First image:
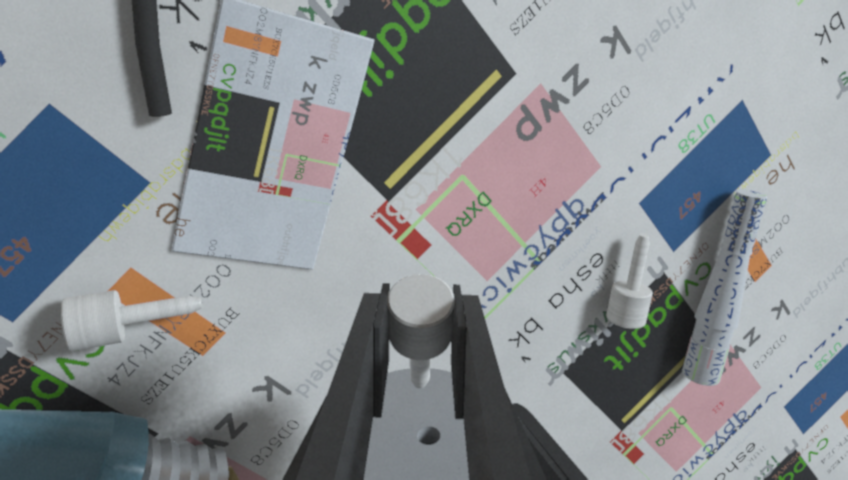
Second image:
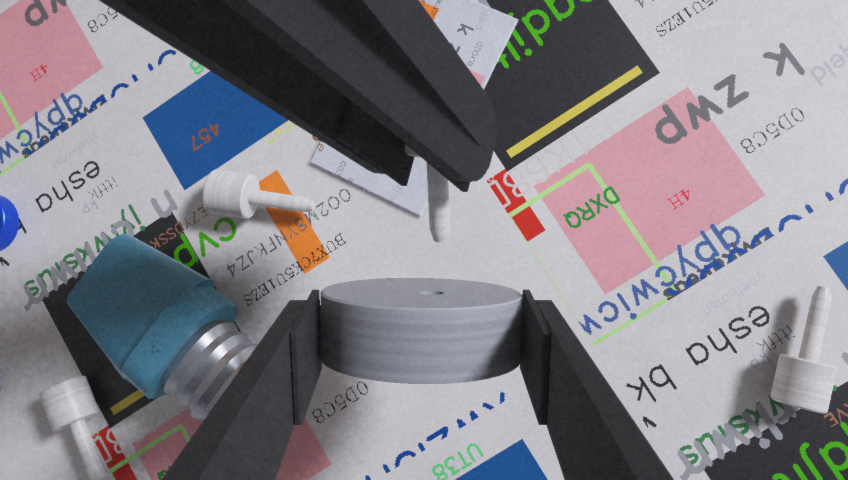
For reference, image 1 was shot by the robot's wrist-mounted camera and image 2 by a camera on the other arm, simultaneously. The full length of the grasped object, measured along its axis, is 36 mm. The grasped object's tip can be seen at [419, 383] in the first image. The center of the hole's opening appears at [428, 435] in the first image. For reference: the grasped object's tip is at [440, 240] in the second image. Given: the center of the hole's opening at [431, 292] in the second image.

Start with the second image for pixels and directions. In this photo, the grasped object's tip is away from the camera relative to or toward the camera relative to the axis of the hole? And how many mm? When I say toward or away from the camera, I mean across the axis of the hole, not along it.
away, 7.2 mm
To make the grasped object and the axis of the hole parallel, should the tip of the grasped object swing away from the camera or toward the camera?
toward
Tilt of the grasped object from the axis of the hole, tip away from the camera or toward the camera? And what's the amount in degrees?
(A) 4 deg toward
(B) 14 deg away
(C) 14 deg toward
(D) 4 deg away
B
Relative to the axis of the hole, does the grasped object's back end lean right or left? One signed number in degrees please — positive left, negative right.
4
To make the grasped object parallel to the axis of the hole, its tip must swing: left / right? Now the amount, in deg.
left, 4 deg
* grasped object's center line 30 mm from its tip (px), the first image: [420, 314]
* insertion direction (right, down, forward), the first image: [0.05, 0.83, 0.55]
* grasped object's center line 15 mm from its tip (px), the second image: [437, 181]
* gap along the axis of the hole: 12.0 mm
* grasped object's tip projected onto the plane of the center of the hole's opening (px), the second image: [439, 288]
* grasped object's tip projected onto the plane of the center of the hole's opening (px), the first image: [422, 414]
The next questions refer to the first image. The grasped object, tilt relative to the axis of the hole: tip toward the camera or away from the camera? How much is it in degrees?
away, 14 deg
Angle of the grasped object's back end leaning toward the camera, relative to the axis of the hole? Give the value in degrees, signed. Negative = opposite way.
14
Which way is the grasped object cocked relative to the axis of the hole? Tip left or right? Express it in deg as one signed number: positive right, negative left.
-3
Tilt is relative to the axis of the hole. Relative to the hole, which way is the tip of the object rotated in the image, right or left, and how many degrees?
Left, 3 degrees
